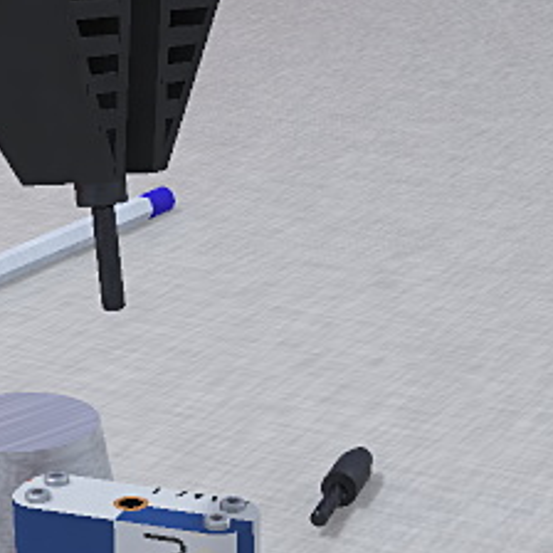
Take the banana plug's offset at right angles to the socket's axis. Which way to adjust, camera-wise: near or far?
Far.

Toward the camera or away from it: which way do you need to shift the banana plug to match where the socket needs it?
Away

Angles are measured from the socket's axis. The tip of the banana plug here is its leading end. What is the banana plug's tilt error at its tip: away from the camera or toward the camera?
The tip is off by 10° toward the camera.

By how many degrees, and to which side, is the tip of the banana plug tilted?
4° to the right

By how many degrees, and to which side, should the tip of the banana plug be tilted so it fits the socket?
4° to the left

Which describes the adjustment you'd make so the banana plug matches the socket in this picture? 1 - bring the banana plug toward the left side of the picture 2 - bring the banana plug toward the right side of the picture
2

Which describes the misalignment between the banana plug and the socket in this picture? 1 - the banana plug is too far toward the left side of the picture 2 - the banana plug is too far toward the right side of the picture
1

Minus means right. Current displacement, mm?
1.8 mm
